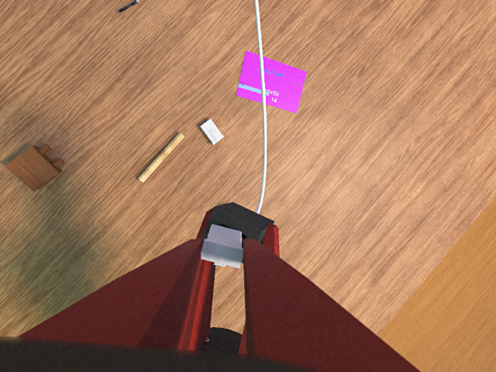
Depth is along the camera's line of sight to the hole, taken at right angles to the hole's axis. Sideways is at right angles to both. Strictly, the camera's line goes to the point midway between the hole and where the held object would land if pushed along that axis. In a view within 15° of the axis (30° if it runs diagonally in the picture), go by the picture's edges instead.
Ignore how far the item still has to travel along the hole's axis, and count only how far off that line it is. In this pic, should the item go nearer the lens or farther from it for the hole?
Nearer
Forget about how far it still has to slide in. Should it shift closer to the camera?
Yes
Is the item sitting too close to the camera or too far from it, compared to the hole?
Too far
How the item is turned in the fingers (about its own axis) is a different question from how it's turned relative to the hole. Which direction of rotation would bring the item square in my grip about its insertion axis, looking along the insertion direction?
Counterclockwise
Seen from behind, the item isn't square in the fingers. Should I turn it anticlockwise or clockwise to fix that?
anticlockwise
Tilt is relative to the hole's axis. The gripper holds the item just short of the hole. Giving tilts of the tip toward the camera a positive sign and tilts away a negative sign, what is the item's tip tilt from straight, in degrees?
-13°
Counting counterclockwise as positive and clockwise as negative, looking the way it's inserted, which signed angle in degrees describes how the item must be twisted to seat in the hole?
-7°
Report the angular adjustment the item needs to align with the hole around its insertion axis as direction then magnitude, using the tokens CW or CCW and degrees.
CW 7
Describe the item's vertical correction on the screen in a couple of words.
Move it down
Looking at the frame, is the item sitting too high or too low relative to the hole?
Too high
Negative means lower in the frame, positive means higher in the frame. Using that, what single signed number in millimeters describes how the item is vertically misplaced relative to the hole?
+2.1 mm
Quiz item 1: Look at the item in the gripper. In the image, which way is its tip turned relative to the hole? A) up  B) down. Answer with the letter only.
A
